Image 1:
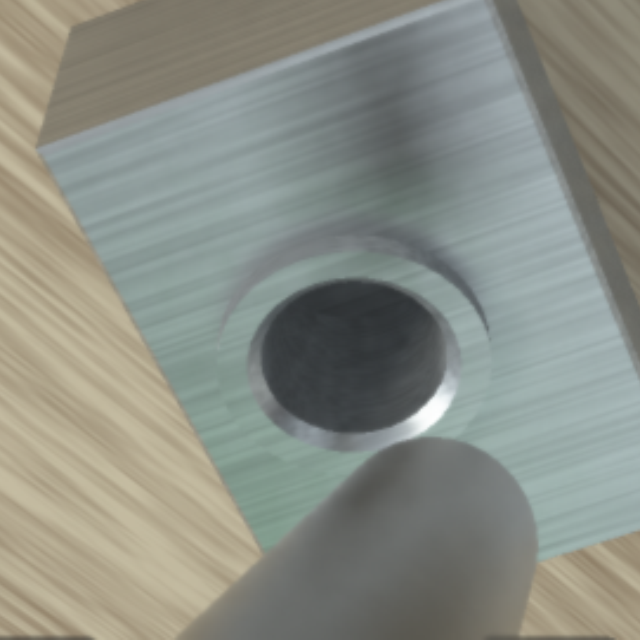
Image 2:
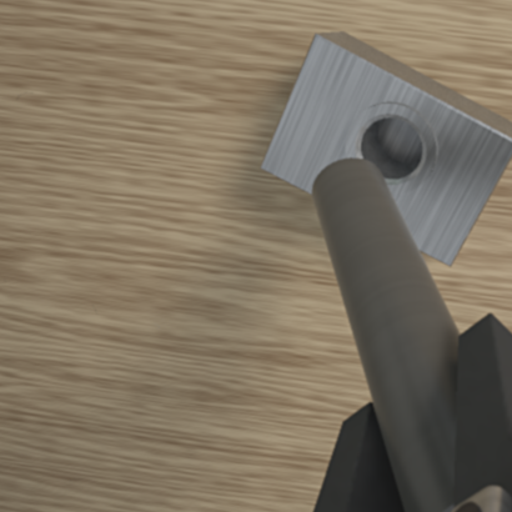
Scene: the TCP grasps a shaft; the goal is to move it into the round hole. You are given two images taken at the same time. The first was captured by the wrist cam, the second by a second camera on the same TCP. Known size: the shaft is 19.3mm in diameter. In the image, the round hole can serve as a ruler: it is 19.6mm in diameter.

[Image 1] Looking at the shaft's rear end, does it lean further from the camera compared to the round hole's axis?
No

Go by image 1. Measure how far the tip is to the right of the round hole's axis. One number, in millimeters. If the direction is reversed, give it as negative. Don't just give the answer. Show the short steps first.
Tip at (432, 543), round hole at (354, 367)
Gap along the axis ≈ 27.1 mm
Pushed straight in, it lands at (420, 365)
Its miss has a component of 66.6 px to the right
Scale that way ≈ 9.59 px/mm
Offset = 66.6 / 9.59 = 6.9 mm
=> 6.9

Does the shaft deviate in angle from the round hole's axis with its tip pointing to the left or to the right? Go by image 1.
Right
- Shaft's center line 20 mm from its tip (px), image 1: (407, 586)
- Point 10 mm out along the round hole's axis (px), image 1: (355, 427)
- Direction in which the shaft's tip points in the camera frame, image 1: [0.11, 0.08, 0.99]
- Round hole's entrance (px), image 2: (390, 149)
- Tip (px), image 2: (348, 189)
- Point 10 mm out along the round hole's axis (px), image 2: (382, 157)
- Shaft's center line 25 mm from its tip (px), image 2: (371, 247)
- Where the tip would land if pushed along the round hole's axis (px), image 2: (374, 164)

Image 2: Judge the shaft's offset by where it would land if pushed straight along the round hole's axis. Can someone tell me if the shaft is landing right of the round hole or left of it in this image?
It's landing left of it.

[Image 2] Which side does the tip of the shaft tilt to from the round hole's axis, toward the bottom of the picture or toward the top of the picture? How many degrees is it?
18° up

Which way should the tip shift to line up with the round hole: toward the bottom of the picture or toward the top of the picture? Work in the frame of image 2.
Up

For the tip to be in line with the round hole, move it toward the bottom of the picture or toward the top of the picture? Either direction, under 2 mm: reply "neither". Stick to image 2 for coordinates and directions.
Up
